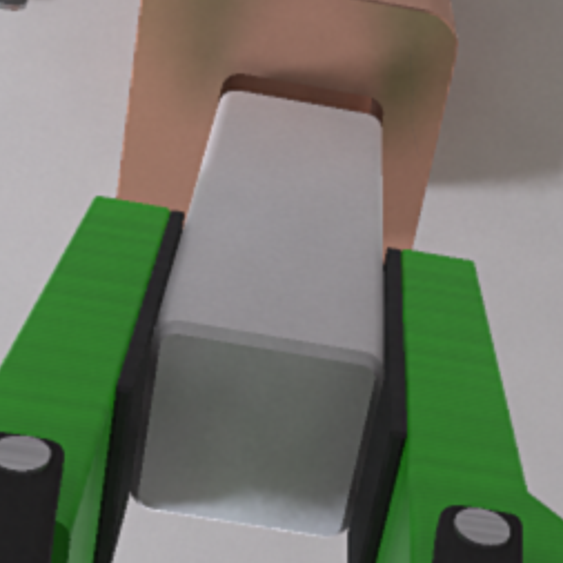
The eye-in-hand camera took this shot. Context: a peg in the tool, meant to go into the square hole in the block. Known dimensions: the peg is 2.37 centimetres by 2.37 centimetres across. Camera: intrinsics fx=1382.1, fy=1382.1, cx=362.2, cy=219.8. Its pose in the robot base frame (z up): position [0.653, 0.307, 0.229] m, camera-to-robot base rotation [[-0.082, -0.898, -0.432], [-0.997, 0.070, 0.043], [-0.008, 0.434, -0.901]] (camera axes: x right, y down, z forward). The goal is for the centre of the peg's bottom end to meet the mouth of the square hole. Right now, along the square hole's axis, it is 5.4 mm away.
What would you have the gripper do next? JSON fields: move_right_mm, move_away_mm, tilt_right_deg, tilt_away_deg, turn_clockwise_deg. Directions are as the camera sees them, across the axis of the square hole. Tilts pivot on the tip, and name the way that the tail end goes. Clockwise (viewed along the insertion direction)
{"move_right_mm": 0.0, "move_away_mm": 0.0, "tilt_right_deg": 0, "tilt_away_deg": 0, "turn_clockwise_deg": 0}
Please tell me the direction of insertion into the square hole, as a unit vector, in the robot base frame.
[0.00, 0.00, -1.00]
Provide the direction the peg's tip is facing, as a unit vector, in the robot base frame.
[0.00, 0.00, -1.00]
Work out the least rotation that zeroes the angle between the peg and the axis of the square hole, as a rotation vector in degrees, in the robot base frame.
[0, 0, 0]
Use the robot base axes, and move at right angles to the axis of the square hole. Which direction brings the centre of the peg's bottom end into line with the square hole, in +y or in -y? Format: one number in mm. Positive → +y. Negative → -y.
0.0
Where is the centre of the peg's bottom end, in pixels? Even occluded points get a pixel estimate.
[290, 174]
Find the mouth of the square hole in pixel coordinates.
[292, 159]
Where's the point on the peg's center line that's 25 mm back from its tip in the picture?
[279, 251]
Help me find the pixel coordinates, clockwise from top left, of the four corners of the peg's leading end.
[227, 92], [376, 119], [349, 251], [206, 226]
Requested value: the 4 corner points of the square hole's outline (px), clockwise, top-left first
[223, 70], [387, 99], [356, 244], [200, 217]
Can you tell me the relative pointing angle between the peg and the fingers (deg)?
0
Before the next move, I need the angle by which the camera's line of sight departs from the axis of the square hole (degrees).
23
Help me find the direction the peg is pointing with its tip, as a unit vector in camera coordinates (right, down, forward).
[0.01, -0.43, 0.90]
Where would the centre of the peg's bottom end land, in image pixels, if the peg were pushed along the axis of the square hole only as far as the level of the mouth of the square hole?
[292, 159]
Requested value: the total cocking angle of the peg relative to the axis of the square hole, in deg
0
